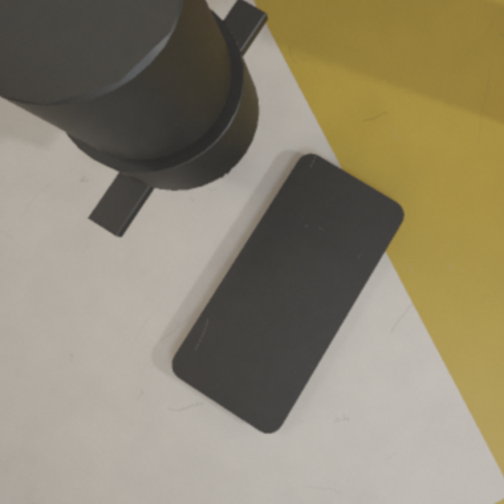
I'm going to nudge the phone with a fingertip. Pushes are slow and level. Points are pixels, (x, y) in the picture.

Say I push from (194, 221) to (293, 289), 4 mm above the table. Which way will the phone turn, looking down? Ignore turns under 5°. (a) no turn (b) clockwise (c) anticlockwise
a
